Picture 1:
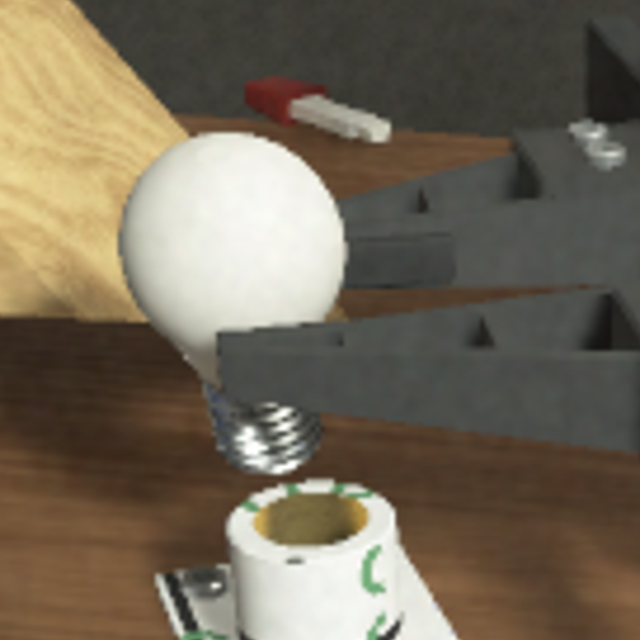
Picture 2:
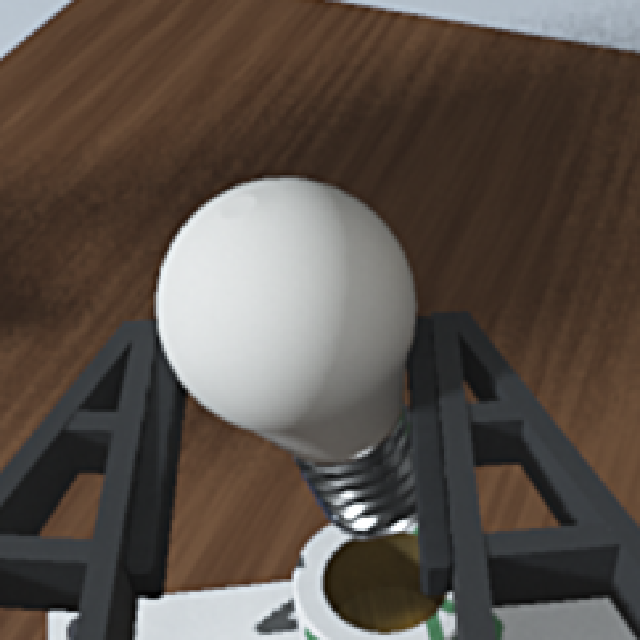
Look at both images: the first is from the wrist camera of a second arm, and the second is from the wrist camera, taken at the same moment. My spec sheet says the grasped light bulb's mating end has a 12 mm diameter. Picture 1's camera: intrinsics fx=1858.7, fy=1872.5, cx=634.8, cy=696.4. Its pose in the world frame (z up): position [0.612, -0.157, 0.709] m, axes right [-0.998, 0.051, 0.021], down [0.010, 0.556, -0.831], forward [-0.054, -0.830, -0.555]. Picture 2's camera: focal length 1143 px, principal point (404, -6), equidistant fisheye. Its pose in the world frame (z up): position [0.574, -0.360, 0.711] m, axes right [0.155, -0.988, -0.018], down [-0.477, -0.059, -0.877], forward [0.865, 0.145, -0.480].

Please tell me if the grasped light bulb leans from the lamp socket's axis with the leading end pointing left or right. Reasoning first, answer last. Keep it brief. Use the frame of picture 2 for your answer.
Leading end at (382, 495)
30 mm back along its center line: (267, 268)
If it were straight, that would be at (371, 274)
The difference has a component of 104.7 px left
At about 12.19 px/mm, that's 104.7 / 12.19 = 8.6 mm
Its upper end leans asin(8.6 / 30) = 17° that way, so its leading end points right
Final answer: Right
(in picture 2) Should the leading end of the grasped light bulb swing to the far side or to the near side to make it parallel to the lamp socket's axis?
Far side
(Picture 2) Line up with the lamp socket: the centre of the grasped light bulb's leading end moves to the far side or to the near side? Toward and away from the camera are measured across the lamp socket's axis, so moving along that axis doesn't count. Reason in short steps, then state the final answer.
Picture 2: leading end at (382, 495), lamp socket at (385, 580)
Picture 1: leading end at (270, 439), lamp socket at (311, 519)
Let g be the gap along the axis, d the offset away from picture 2's camera, and s the offset to the right in picture 2
s ≈ 0.2 mm
In picture 2 it looks 8.5 mm out along the axis: 0.53 g + 0.85 d = 8.5
In picture 1 it looks 8.9 mm out along the axis: 0.88 g - 0.04 d + 0.47 s = 8.9
Solving: g = 10.2 mm, d = 3.7 mm
Final answer: Near side
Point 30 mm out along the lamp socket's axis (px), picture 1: (289, 264)
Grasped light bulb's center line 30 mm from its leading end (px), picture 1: (226, 212)
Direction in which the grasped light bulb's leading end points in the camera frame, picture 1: [-0.01, 0.63, 0.78]
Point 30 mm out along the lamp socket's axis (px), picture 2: (375, 391)
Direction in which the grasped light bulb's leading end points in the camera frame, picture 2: [0.31, 0.87, 0.39]
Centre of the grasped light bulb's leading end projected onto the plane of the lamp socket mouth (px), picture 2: (385, 551)
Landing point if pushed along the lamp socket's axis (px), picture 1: (278, 521)
